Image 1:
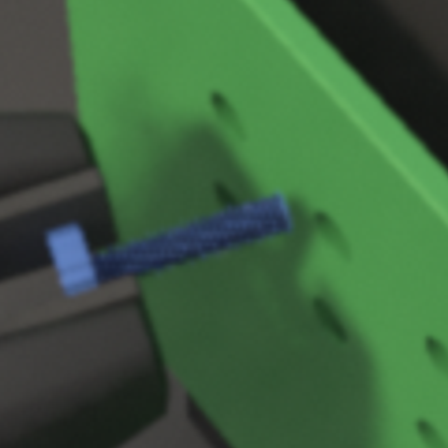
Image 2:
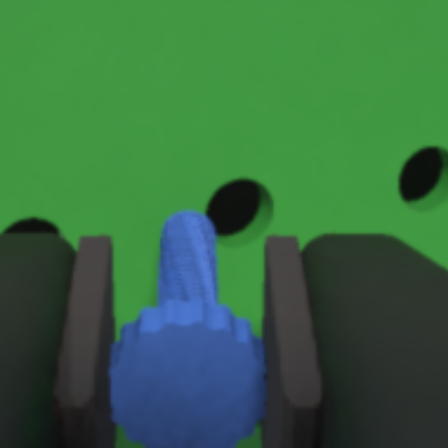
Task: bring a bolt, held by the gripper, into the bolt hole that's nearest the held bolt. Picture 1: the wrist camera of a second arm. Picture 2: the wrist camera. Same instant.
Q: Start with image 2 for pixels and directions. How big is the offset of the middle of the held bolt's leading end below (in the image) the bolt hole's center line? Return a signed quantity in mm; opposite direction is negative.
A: 0.5
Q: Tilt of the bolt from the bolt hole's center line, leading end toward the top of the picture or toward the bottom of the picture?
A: Up
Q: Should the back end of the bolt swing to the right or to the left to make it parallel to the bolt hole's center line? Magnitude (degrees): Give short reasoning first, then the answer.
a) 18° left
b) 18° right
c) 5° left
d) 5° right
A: Leading end at [188, 234]
20 mm back along its center line: [188, 383]
If it were straight, that would be at [294, 342]
The difference has a component of 100.5 px to the left
At about 16.16 px/mm, that's 100.5 / 16.16 = 6.2 mm
Its back end leans asin(6.2 / 20) = 18° that way, so its leading end points to the right
=> b
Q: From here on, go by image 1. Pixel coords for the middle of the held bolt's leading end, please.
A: [285, 211]
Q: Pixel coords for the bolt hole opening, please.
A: [333, 236]
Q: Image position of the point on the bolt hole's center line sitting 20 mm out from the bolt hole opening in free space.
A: [150, 353]
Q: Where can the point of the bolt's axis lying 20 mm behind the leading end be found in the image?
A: [74, 279]
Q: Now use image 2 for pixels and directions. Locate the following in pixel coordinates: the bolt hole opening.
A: [239, 213]
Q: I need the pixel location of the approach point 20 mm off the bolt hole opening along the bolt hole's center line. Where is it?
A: [353, 313]
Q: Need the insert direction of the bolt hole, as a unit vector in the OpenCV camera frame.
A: [-0.31, -0.41, 0.85]
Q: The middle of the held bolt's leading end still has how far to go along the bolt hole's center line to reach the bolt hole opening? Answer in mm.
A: 1.8 mm
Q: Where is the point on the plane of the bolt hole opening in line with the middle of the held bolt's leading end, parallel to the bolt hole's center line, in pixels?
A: [180, 226]
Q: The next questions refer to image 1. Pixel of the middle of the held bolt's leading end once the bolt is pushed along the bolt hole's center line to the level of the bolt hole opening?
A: [301, 201]
